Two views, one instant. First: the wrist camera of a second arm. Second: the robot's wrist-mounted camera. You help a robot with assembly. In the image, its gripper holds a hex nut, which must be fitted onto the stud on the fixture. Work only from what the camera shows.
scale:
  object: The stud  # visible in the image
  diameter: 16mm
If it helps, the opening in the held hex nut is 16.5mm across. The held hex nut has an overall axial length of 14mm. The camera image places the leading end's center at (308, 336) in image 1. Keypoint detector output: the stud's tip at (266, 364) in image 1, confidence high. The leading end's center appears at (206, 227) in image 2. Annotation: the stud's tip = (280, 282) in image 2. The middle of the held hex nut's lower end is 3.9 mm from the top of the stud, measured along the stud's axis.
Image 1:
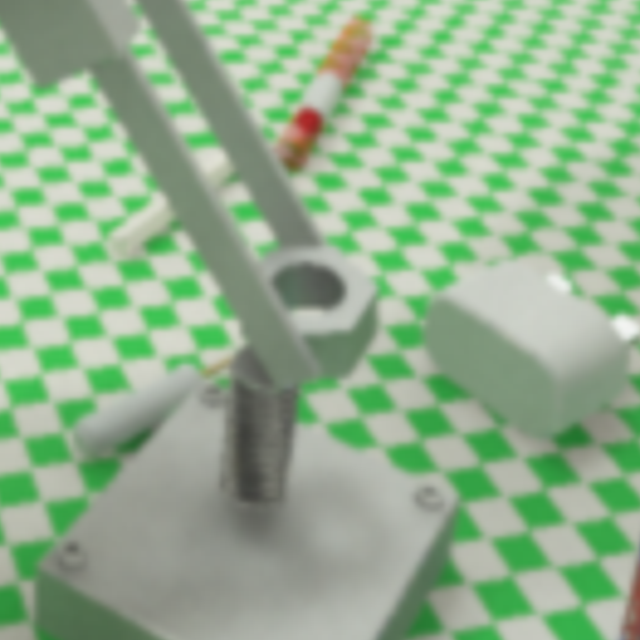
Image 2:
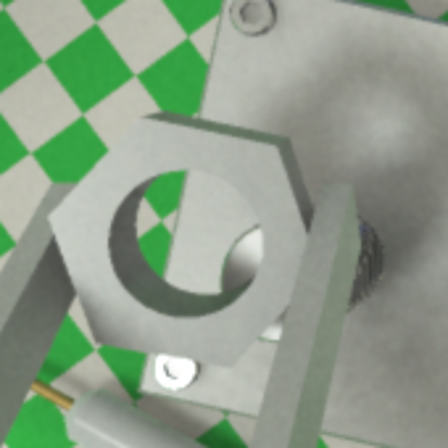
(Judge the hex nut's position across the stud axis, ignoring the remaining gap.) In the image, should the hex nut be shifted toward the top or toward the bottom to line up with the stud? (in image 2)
Toward the bottom
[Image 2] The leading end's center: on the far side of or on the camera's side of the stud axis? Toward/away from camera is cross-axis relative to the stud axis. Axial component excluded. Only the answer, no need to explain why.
Far side
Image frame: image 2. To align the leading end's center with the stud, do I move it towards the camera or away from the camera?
Towards
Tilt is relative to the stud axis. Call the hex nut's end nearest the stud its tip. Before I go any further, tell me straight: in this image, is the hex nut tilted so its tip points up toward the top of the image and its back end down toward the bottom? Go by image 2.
Yes
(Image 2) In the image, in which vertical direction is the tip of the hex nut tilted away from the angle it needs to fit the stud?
Up
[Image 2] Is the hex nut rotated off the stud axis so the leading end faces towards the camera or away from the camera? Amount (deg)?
Away, 6 degrees
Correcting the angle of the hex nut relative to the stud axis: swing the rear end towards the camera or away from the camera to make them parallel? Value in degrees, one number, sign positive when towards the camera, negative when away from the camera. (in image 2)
-6
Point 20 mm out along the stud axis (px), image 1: (274, 286)
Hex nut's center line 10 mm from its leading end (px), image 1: (308, 301)
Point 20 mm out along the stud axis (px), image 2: (234, 301)
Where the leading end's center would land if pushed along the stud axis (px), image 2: (216, 225)
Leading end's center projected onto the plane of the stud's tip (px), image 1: (307, 351)
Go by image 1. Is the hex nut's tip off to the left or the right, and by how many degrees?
The right, 6°
